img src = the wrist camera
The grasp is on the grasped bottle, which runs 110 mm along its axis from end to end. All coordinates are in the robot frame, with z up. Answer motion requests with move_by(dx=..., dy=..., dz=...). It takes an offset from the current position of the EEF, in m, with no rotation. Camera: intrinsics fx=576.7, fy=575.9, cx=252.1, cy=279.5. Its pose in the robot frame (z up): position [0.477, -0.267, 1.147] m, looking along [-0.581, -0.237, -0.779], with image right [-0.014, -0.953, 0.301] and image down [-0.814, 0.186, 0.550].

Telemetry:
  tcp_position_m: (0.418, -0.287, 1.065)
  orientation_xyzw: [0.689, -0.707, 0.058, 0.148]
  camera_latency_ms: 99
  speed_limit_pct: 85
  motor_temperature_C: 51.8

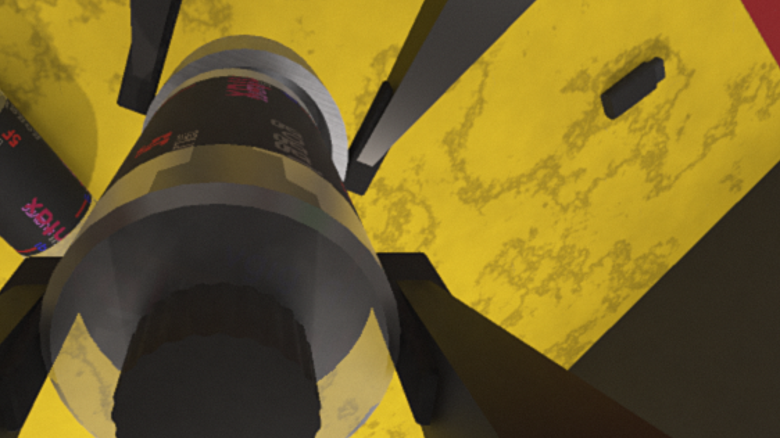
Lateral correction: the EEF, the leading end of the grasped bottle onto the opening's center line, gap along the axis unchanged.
move_by(dx=-0.004, dy=-0.003, dz=0.001)
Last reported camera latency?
99 ms
